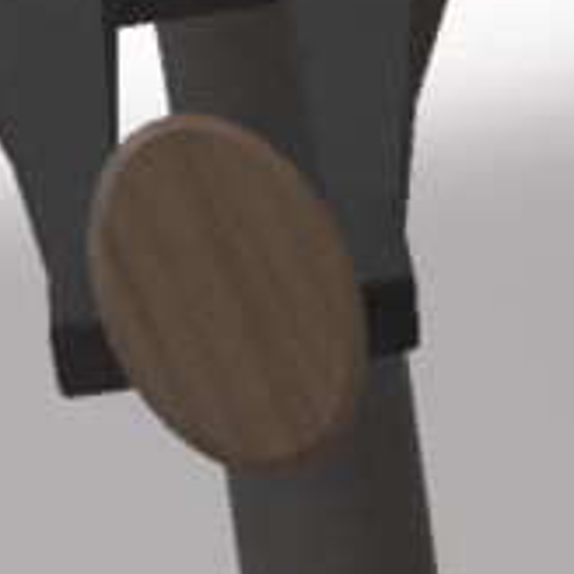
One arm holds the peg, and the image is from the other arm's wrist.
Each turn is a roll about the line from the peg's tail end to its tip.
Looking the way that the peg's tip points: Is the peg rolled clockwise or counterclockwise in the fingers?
clockwise
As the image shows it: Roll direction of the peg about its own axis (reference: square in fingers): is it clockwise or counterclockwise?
counterclockwise
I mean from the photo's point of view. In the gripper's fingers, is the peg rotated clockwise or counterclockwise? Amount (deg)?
counterclockwise, 17.4°
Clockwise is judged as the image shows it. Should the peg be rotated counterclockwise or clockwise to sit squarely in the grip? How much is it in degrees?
clockwise, 17.4°
